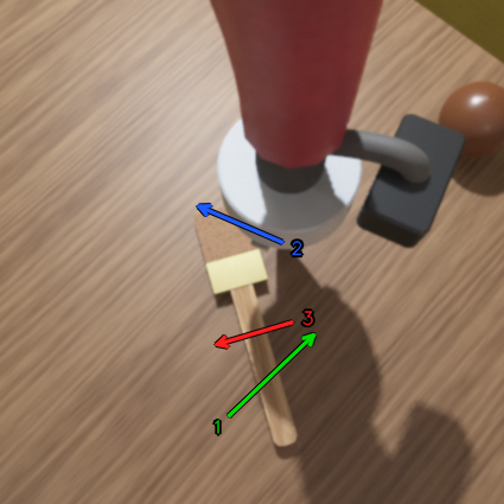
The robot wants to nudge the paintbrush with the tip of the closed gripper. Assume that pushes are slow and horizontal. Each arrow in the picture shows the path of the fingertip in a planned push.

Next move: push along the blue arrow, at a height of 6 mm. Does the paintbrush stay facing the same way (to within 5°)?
No
